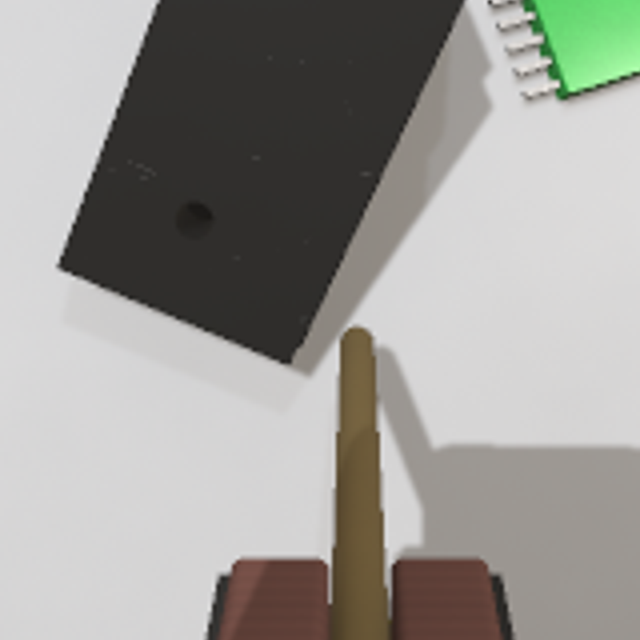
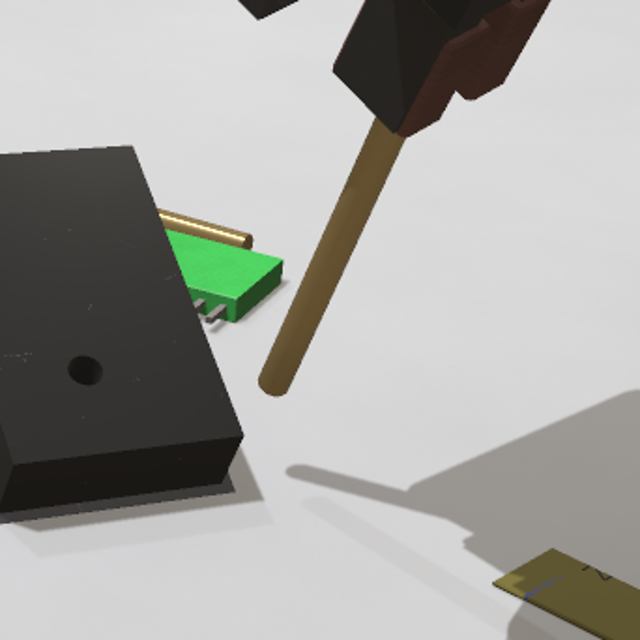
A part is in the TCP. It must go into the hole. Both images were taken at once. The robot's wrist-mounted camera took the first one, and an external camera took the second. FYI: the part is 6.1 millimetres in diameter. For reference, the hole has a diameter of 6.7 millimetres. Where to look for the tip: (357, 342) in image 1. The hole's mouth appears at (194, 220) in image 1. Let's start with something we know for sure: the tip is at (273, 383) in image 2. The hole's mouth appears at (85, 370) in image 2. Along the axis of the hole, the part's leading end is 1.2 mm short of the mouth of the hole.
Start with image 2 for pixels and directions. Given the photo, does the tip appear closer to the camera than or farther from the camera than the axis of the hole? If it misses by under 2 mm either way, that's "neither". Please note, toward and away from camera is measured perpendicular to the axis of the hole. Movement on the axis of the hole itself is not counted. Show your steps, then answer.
Image 2: tip at (273, 383), hole at (85, 370)
Image 1: tip at (357, 342), hole at (194, 220)
Let g be the gap along the axis, d the offset away from image 2's camera, and s the offset to the right in image 2
s ≈ 32.9 mm
In image 2 it looks 9.9 mm out along the axis: 0.63 g + 0.78 d - 0.05 s = 9.9
In image 1 it looks 4.3 mm out along the axis: 0.29 g - 0.83 d + 0.47 s = 4.3
Solving: g = 1.2 mm, d = 13.9 mm
Final answer: farther

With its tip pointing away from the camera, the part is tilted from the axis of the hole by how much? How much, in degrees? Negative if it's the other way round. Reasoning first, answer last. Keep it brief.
If it were straight, the part would be seen about 40° from end-on
It's seen about 41° from end-on
Its back end leans 41 - 40 = 1° farther from the camera, so its tip points closer to the camera
Final answer: -1
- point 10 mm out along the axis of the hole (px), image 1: (185, 236)
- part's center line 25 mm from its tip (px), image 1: (357, 398)
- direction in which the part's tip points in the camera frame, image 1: [-0.01, -0.33, 0.94]
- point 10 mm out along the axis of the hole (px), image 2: (97, 337)
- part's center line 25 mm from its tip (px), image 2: (311, 299)
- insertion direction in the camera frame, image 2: [-0.29, 0.62, 0.73]
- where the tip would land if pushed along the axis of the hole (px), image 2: (271, 387)
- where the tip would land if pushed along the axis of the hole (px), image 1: (357, 340)

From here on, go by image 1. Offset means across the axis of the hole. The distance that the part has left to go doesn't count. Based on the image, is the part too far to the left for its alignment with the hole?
No

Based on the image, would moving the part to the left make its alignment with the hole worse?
No
